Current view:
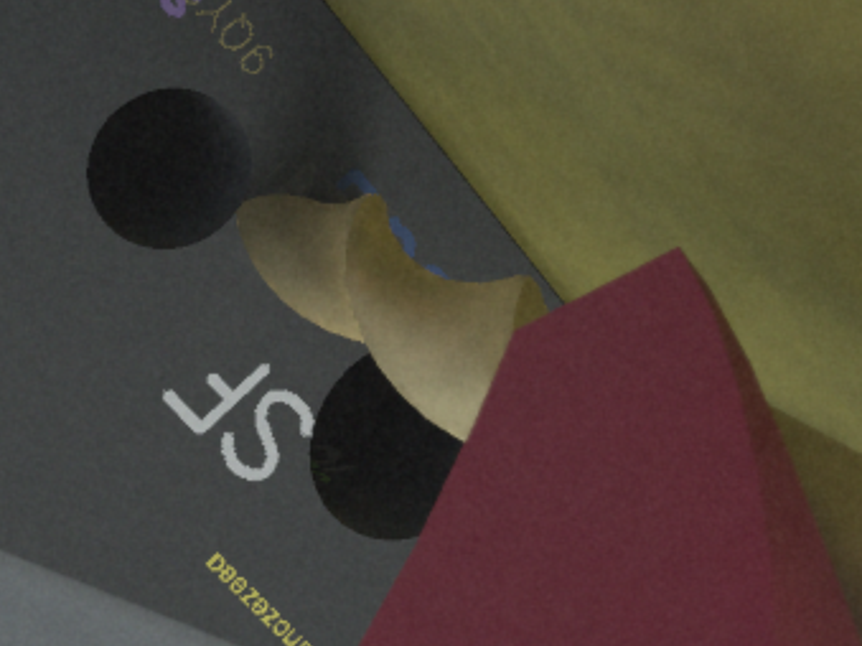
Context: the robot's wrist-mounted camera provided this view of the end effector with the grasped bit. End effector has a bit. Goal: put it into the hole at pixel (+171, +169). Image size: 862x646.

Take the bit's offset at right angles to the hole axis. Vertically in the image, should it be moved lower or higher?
Higher
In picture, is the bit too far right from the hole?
Yes
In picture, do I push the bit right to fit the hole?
No
